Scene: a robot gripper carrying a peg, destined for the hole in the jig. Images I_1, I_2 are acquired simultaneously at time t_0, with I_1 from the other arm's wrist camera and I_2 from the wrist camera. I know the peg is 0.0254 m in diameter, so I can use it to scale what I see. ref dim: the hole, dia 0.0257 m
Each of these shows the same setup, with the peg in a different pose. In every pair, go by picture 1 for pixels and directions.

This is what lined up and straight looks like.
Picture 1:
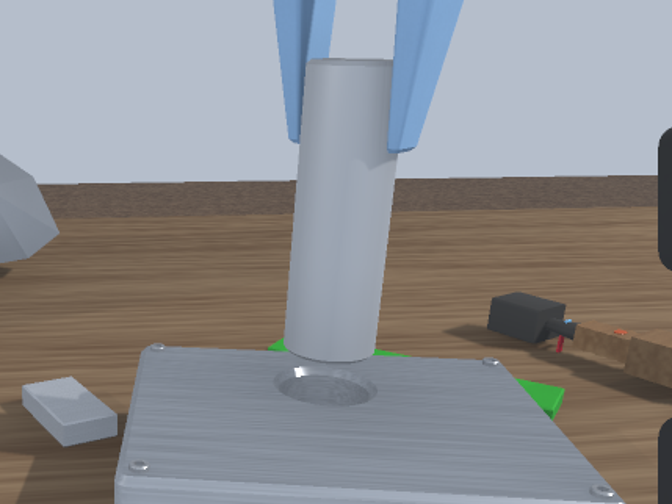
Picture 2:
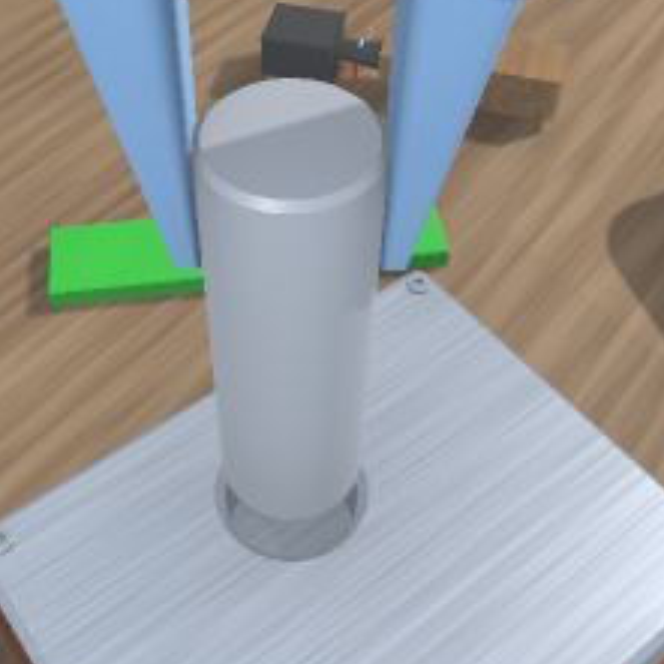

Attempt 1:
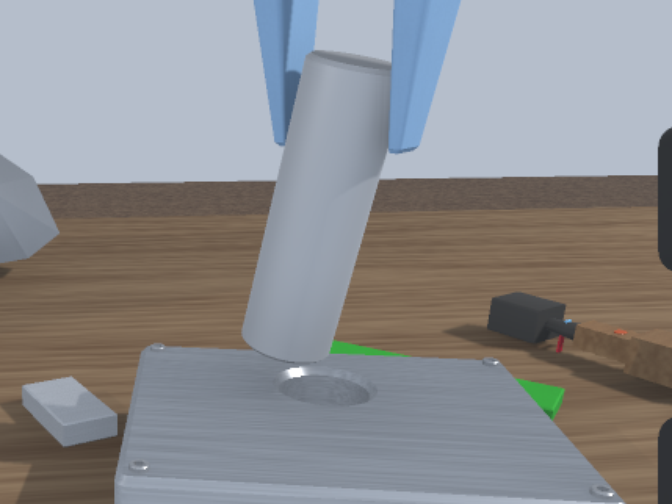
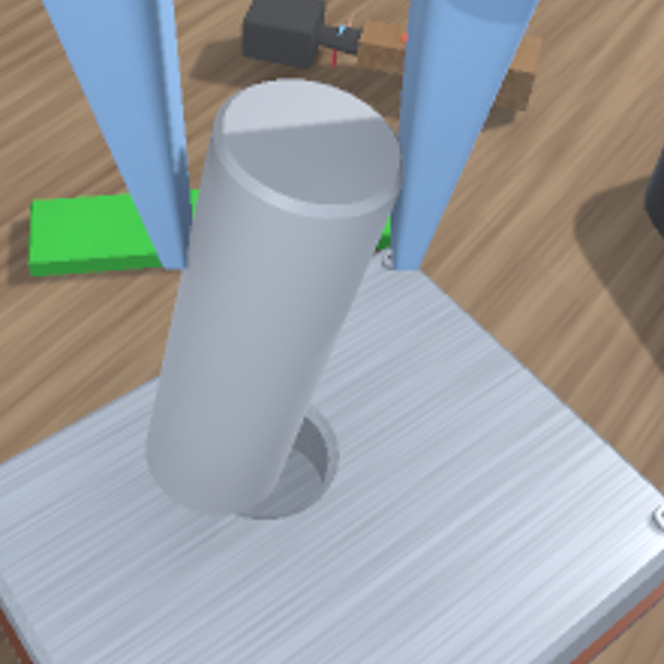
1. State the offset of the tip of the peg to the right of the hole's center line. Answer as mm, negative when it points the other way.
-12
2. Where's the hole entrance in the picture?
[324, 385]
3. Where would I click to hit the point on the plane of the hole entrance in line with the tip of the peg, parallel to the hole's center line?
[281, 384]
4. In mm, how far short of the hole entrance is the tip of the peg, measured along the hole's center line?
12 mm

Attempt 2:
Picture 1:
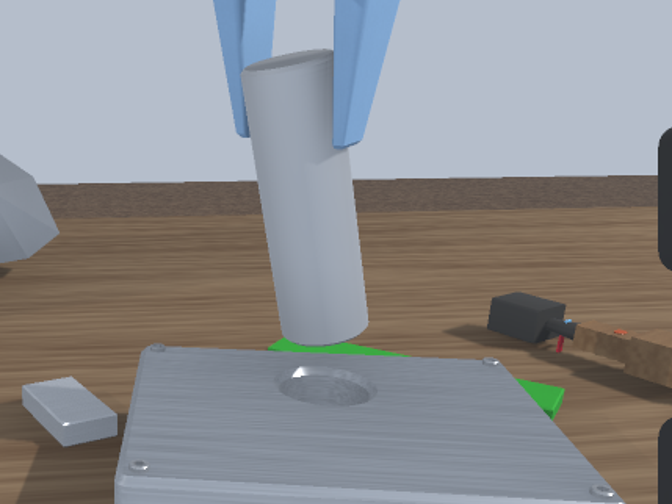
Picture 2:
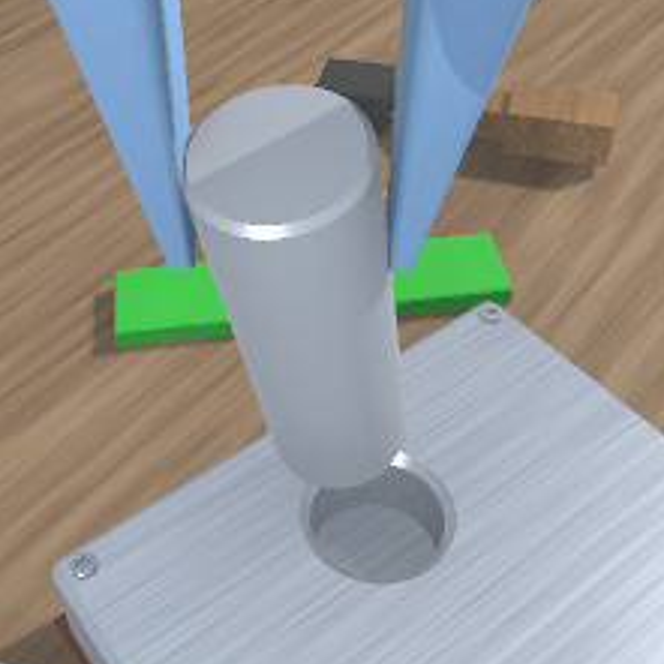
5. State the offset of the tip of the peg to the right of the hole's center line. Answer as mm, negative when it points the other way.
-1
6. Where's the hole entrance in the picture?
[324, 385]
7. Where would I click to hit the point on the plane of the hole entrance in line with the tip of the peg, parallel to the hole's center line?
[321, 369]
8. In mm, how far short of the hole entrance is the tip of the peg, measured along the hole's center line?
13 mm

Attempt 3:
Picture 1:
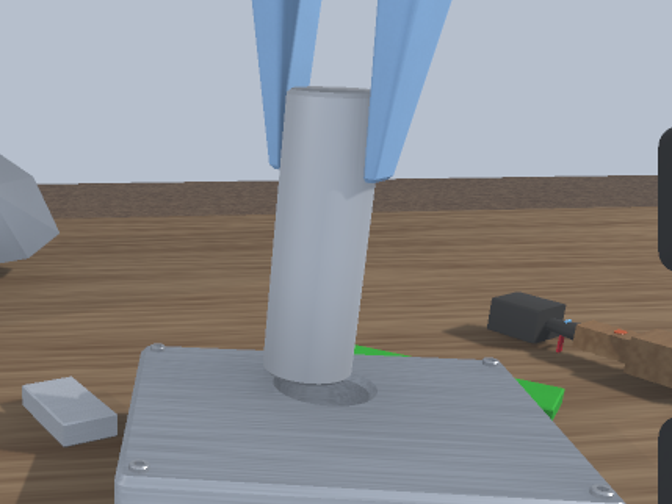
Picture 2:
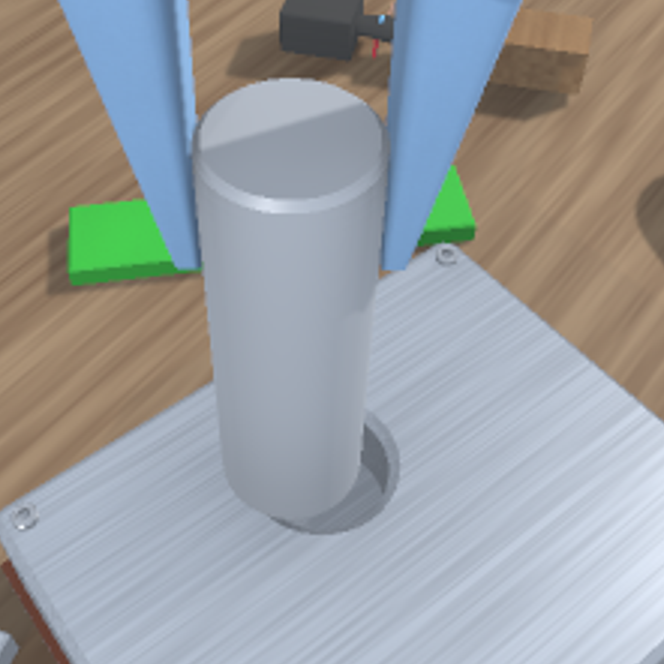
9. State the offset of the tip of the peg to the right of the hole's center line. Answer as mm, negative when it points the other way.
-6
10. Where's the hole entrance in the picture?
[324, 385]
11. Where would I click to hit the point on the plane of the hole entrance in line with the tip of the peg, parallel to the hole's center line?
[305, 381]
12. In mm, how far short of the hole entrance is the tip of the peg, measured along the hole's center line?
4 mm

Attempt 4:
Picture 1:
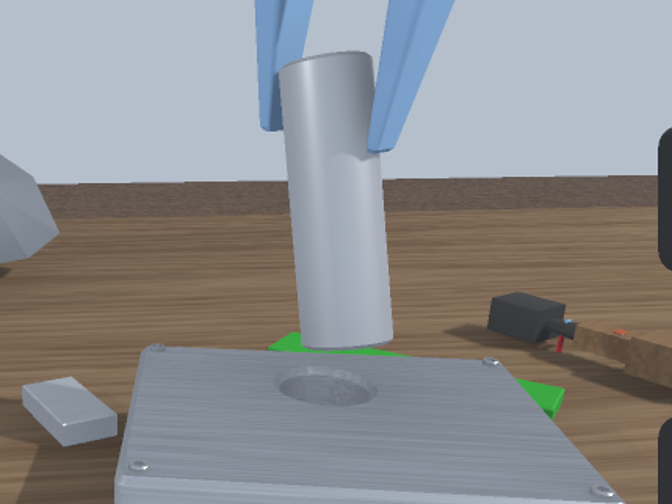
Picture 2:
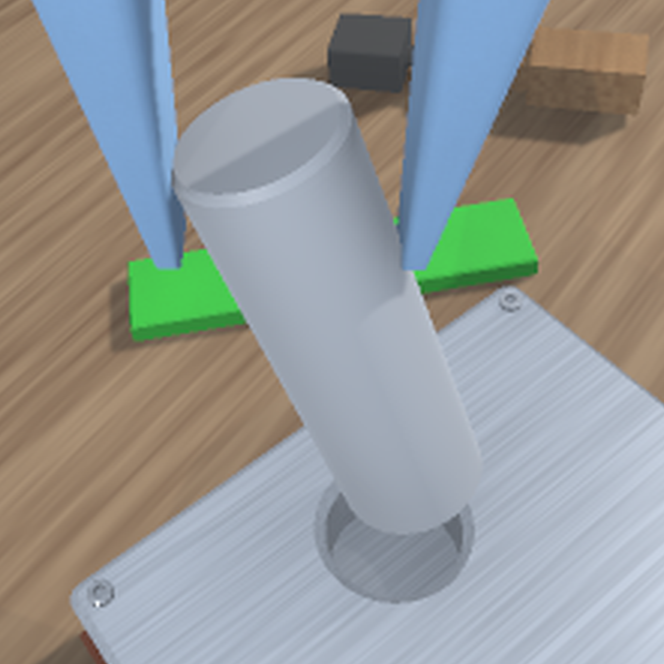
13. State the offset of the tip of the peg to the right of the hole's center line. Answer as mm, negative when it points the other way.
5
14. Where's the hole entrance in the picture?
[324, 385]
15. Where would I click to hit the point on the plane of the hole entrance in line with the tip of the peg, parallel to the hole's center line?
[342, 385]
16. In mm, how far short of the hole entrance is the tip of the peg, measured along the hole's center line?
13 mm
